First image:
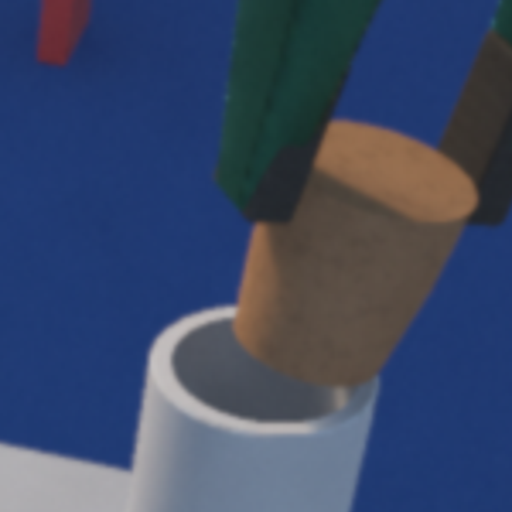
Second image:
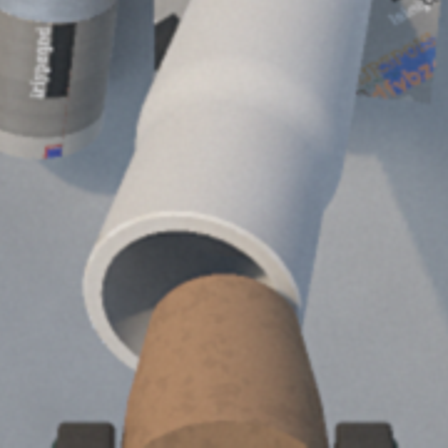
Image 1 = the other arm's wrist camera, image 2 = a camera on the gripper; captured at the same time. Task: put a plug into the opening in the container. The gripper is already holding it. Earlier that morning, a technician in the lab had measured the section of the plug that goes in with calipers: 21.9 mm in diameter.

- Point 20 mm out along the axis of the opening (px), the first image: (291, 230)
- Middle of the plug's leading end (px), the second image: (224, 336)
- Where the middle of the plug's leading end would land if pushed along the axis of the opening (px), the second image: (229, 317)
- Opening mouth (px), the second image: (190, 307)
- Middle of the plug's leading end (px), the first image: (307, 343)
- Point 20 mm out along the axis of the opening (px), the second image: (152, 432)
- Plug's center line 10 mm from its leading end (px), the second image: (224, 400)

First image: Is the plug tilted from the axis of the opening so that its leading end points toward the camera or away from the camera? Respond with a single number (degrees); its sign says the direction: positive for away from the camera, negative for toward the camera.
-5

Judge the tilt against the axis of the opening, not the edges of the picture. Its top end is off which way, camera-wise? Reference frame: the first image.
Away from the camera.
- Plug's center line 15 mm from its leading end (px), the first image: (350, 238)
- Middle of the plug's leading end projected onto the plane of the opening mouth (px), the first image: (302, 365)

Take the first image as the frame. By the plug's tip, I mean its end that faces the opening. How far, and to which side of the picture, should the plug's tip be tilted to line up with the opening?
9° to the right

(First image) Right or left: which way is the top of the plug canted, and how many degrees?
Right, 9 degrees
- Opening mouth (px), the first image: (264, 368)

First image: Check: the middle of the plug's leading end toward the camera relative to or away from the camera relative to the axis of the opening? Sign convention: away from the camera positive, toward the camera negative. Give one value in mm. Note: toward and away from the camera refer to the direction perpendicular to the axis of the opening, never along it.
+1.9

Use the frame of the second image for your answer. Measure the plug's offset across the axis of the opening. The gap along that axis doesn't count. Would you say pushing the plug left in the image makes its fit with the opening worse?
No

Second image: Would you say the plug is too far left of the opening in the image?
No
